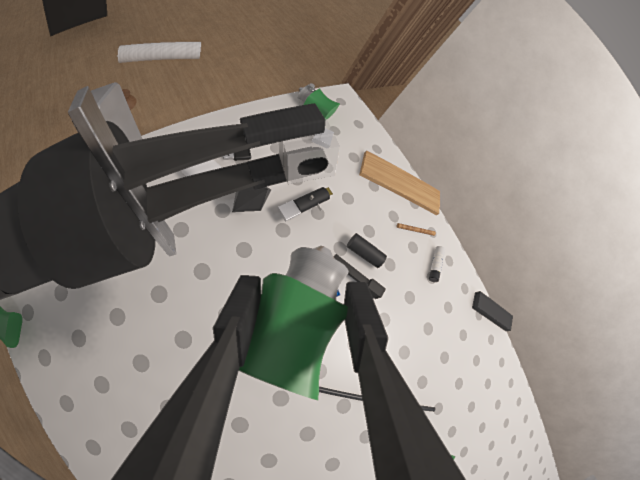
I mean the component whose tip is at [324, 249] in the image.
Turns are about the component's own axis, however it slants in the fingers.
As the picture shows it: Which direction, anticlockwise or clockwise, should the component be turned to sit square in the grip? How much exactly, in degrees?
23° anticlockwise
